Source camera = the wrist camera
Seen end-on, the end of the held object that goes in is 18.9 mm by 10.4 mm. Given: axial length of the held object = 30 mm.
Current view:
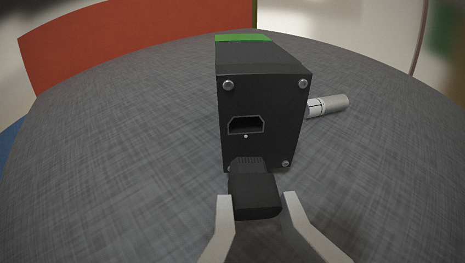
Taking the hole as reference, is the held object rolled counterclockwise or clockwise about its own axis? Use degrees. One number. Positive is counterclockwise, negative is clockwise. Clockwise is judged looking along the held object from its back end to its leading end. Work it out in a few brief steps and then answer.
Across its leading end, its midline runs from (230, 162) to (264, 162)
Matched to the hole, that would run from (230, 164) to (264, 161)
So it's rolled about 7° clockwise
Answer: -7
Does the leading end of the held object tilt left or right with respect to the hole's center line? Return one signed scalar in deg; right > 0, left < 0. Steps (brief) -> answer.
Leading end at (247, 163)
30 mm back along its center line: (256, 214)
If it were straight, that would be at (256, 212)
The difference has a component of 0.6 px left
At about 2.26 px/mm, that's 0.6 / 2.26 = 0.3 mm
Its back end leans asin(0.3 / 30) = 1° that way, so its leading end points right
Answer: 1
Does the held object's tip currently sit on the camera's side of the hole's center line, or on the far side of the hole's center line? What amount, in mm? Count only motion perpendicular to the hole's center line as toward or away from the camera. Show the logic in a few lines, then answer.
Leading end at (247, 163), hole at (246, 124)
Gap along the axis ≈ 17.0 mm
Pushed straight in, it lands at (243, 142)
Its miss has a component of 16.3 px away from the camera
Scale that way ≈ 1.31 px/mm
Offset = 16.3 / 1.31 = 12.4 mm
Answer: Far side, 12.4 mm
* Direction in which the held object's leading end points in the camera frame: [-0.08, -0.66, 0.75]
